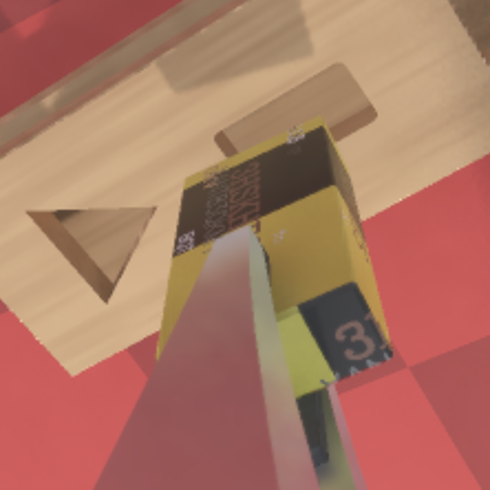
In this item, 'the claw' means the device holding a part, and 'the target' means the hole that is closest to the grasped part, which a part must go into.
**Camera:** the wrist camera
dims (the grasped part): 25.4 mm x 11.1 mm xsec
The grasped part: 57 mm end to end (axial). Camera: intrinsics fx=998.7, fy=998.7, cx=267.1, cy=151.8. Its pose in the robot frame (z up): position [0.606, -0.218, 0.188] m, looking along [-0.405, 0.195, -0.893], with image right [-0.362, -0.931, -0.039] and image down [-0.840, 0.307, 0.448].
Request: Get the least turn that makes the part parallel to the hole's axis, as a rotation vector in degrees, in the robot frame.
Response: [-5, -4, 0]
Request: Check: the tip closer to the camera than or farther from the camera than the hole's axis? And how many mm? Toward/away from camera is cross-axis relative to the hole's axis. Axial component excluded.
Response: farther, 3.5 mm
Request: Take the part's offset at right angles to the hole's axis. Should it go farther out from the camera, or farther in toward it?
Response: Farther in toward the camera, 3.5 mm.
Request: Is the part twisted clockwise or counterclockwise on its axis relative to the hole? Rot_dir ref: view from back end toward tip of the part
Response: clockwise
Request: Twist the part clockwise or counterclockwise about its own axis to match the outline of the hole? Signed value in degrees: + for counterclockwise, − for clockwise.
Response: 7
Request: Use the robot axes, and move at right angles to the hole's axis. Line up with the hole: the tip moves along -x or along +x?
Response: +x
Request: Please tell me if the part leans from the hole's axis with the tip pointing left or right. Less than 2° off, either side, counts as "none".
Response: left
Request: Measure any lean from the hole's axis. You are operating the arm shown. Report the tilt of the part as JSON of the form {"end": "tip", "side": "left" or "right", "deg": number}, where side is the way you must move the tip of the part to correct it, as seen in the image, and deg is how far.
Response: {"end": "tip", "side": "right", "deg": 3}
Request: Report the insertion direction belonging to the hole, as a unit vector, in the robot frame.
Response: [0.00, 0.00, -1.00]
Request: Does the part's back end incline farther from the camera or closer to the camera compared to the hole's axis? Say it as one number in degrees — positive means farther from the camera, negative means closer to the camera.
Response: -6
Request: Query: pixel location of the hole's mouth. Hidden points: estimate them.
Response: (294, 127)
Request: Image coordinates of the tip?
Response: (266, 173)
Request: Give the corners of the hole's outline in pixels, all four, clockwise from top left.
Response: (210, 136), (341, 59), (380, 117), (251, 190)
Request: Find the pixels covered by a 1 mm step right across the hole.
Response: 5.7
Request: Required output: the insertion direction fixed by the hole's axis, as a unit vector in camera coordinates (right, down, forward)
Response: [0.04, -0.45, 0.89]
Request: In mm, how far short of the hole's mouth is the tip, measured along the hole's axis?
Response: 11.5 mm
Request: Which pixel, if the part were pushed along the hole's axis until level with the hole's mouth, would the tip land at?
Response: (268, 143)
